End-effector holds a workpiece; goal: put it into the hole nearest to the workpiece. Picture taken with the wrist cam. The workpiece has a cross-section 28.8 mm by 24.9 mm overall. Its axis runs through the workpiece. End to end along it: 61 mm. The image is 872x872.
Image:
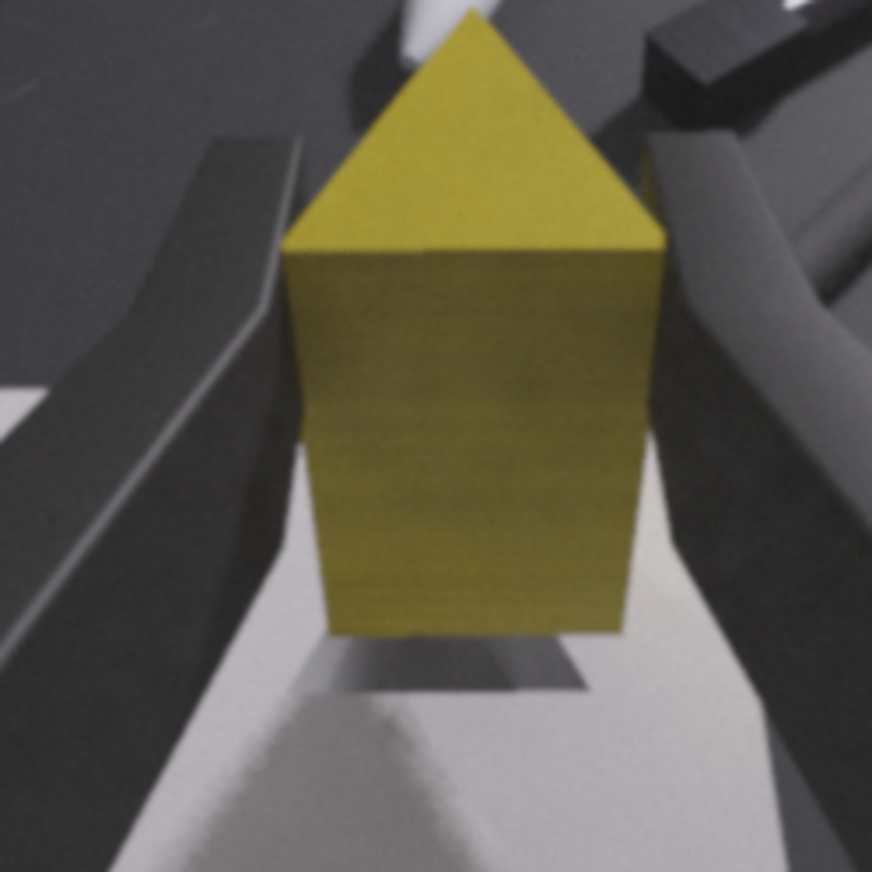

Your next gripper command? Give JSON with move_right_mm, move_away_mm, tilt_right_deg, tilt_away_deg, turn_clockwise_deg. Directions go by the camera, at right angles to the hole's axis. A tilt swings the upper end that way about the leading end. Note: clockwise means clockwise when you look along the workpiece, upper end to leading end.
{"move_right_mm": -3.8, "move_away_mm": 0.2, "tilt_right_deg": 0, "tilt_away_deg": 1, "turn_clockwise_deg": 0}
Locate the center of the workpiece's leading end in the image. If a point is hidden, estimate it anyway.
[474, 550]
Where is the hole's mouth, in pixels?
[439, 601]
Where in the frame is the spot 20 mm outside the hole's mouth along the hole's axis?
[434, 501]
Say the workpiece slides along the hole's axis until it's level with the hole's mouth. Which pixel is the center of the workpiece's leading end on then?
[475, 602]
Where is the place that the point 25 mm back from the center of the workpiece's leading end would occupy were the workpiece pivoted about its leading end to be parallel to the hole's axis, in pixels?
[472, 411]
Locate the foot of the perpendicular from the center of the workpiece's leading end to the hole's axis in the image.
[436, 550]
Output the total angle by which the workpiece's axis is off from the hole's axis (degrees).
1 deg
